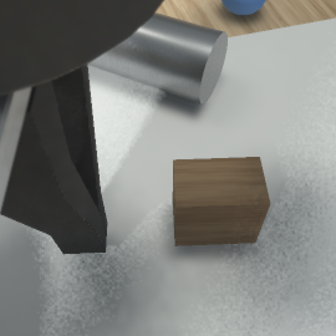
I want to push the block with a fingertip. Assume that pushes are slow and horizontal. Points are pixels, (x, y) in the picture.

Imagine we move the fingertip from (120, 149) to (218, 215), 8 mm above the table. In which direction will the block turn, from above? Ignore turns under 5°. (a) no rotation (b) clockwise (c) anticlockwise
c
